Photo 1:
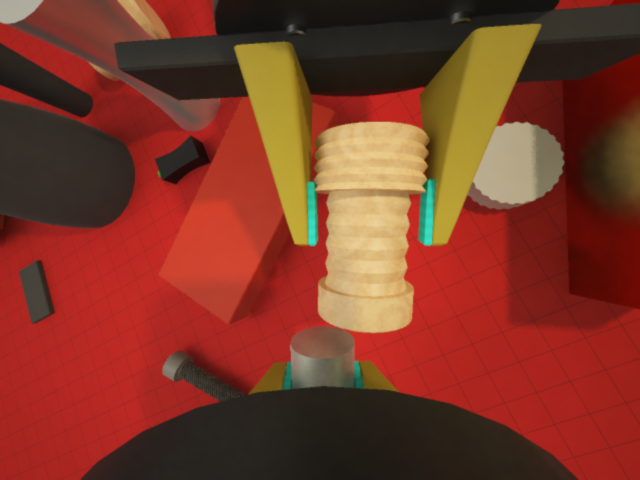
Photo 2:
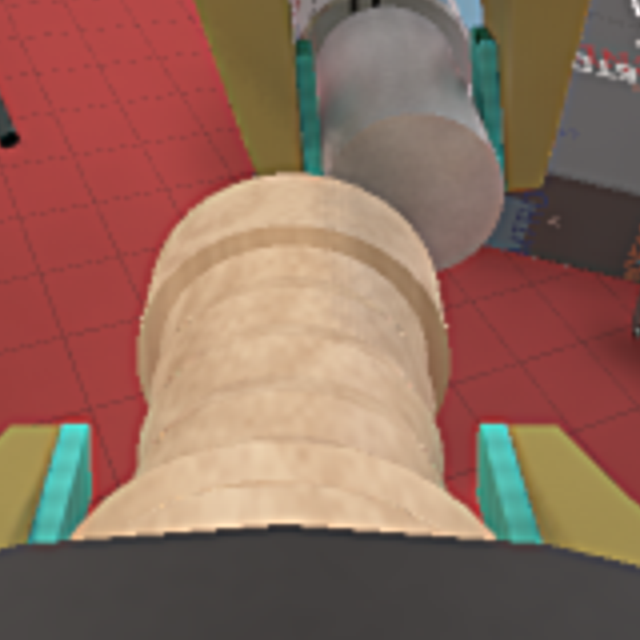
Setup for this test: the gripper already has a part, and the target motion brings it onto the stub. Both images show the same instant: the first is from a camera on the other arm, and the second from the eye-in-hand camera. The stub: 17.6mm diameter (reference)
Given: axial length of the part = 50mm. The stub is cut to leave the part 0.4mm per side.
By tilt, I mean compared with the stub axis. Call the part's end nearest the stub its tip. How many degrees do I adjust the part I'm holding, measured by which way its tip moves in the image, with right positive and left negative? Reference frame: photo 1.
2°

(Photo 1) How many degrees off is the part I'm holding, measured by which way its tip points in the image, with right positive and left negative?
-2°

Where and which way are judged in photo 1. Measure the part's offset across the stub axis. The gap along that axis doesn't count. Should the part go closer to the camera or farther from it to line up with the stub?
Closer

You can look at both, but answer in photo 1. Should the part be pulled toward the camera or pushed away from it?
pulled

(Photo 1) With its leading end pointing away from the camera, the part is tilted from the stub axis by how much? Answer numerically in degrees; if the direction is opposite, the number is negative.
-1

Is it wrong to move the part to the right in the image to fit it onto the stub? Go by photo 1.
Yes

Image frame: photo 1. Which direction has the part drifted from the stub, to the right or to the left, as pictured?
It has drifted to the right.
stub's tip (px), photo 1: (322,340)
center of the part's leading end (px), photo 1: (363,312)
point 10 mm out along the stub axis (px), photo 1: (321,305)
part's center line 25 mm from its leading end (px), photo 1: (366,229)
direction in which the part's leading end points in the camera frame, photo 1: [-0.01, 0.99, 0.12]
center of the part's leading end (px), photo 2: (294,301)
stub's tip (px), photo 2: (414,195)
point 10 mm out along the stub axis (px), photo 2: (428,252)
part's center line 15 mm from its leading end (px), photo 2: (291,413)
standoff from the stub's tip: 5 mm
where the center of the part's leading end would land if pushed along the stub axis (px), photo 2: (293,271)
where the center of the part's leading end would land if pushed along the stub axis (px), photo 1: (363,327)
